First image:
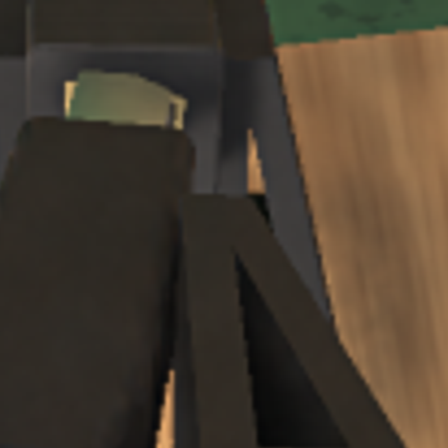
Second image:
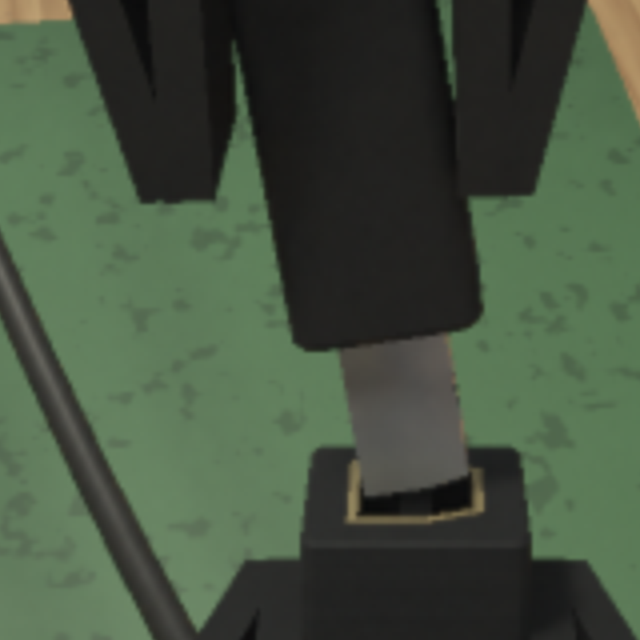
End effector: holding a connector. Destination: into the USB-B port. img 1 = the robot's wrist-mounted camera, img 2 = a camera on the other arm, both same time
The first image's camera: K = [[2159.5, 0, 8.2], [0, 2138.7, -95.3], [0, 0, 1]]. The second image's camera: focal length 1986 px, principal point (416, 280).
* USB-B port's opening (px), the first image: (123, 137)
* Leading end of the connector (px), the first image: (125, 117)
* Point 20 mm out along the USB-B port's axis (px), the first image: (133, 271)
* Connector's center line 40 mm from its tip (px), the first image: (47, 415)
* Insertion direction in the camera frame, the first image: [0.01, -0.38, 0.93]
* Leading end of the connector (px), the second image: (417, 468)
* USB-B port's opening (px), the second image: (416, 490)
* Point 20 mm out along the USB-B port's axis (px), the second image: (416, 218)
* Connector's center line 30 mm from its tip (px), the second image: (346, 59)
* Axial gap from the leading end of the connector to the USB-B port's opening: 1 mm
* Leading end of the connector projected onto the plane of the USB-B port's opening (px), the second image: (417, 477)
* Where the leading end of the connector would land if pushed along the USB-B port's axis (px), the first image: (125, 113)

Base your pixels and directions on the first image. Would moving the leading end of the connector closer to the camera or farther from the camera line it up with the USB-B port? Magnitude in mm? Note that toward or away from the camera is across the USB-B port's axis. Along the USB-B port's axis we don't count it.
Farther, 2 mm

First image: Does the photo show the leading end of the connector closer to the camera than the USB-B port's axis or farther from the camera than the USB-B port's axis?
Closer

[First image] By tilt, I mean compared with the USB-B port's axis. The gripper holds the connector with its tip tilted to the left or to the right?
The tip is tilted to the right.

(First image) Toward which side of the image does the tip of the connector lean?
Right
